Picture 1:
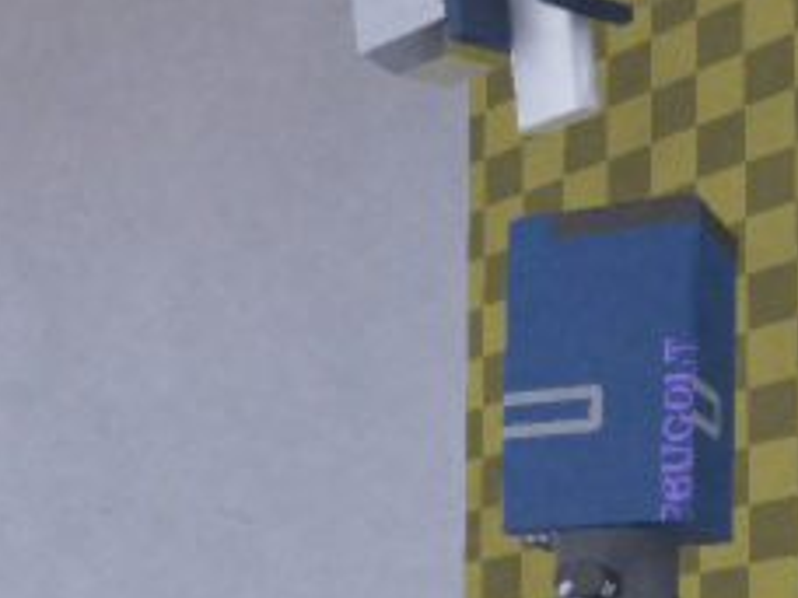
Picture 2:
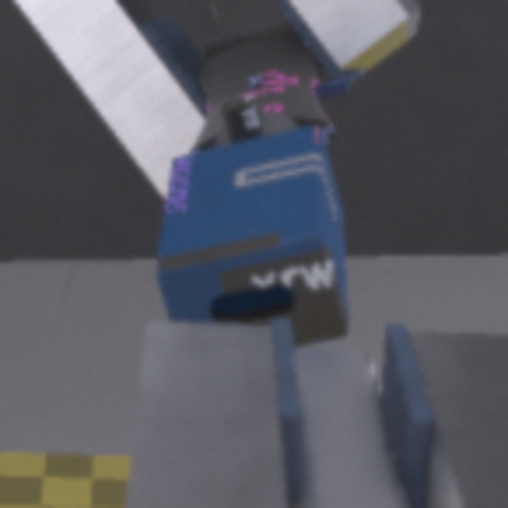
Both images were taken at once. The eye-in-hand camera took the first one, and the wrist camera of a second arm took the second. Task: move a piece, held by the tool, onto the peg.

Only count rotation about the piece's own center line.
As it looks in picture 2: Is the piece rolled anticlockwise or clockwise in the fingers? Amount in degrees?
25.2 degrees clockwise

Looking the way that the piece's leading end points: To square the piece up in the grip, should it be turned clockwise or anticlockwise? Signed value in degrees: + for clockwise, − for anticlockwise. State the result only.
25.2

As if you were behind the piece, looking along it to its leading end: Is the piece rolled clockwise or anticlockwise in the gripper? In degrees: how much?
25.2 degrees anticlockwise
